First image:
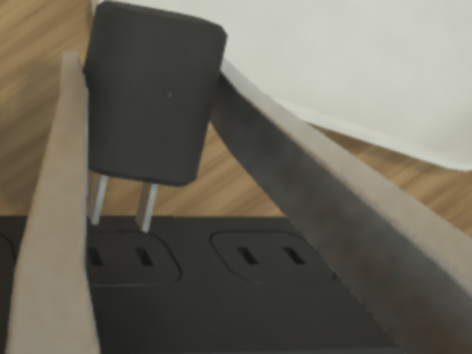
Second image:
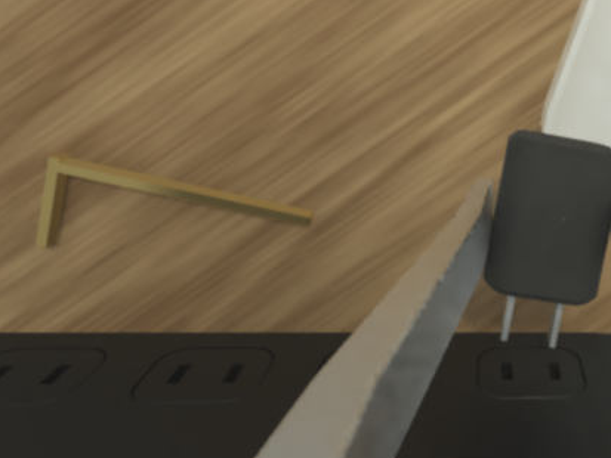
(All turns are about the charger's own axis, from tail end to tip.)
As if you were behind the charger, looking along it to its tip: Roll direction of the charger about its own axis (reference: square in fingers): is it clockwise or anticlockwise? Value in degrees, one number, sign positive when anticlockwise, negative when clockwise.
+4
